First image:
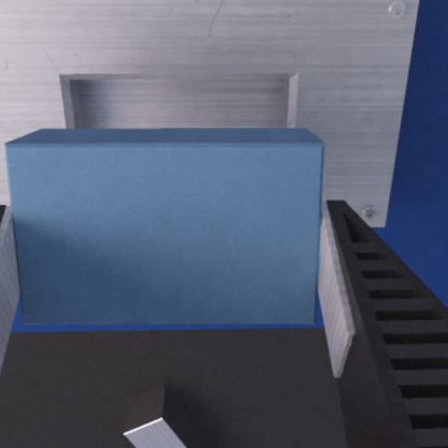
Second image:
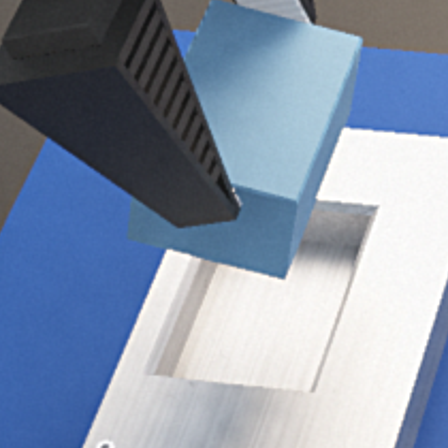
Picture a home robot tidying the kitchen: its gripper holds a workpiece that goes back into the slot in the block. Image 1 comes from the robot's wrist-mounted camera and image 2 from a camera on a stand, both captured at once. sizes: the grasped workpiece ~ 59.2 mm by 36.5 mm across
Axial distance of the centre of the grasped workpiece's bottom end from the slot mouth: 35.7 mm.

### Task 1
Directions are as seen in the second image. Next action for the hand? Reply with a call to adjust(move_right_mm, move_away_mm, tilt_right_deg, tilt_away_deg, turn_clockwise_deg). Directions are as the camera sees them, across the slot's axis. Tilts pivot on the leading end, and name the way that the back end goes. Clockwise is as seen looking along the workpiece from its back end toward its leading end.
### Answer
adjust(1.2, -0.5, -12, 4, 0)
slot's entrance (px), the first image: (181, 146)
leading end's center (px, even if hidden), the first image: (176, 206)
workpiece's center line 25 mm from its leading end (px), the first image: (167, 238)
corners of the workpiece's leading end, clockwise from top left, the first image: (45, 131), (303, 130), (298, 277), (58, 277)
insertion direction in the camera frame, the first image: [-0.03, -0.48, 0.88]
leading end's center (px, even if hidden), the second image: (241, 176)
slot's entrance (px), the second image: (264, 286)
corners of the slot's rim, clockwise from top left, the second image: (224, 195), (370, 209), (308, 385), (152, 368)
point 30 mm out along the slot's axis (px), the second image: (250, 194)
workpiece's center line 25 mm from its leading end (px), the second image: (253, 96)
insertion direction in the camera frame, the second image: [0.02, 0.76, 0.65]
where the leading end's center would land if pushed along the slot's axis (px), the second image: (259, 286)
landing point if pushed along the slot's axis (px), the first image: (181, 150)
